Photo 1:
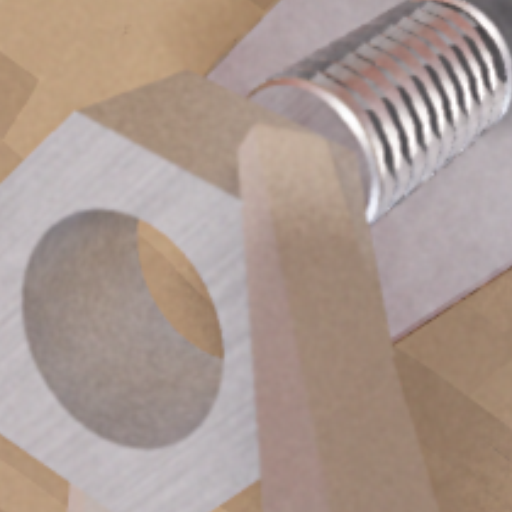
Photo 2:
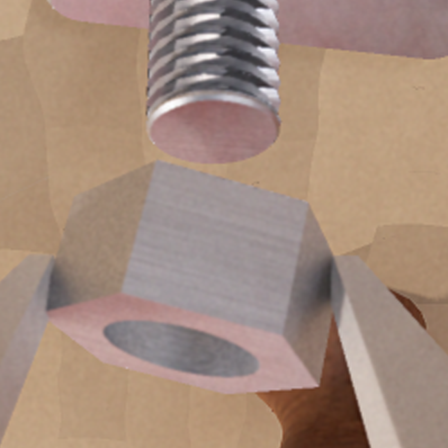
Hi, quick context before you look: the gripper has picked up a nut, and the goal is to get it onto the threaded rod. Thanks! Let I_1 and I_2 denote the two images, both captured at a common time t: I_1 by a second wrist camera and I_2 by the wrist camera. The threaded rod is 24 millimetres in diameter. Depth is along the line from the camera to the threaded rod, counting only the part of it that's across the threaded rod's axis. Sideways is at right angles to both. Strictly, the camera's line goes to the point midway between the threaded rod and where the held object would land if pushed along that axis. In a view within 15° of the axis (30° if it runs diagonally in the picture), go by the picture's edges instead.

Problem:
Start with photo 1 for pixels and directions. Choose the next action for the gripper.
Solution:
Tilt the nut's rear end 12 degrees further from the camera, pivoting on its leading end. Shift the nut 4.0 mm toward the top of the picture and 1.6 mm further from the camera. Then slide it straight on.
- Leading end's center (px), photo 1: (225, 258)
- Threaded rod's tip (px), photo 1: (300, 164)
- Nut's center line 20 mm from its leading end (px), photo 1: (120, 328)
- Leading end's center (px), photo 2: (209, 231)
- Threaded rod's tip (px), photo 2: (213, 134)
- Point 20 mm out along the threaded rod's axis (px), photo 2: (212, 241)
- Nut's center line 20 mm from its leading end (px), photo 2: (181, 348)
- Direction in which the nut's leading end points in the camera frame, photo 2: [0.22, -0.92, 0.32]
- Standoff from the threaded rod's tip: 20.1 mm
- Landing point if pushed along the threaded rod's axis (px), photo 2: (210, 121)
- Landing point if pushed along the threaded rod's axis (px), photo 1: (325, 185)
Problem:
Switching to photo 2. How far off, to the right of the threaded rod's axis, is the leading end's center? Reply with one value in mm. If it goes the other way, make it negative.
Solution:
-0.6
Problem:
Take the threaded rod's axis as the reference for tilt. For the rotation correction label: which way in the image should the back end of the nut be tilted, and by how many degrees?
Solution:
Right, 12°
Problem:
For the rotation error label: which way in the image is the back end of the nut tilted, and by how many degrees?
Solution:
Left, 12°
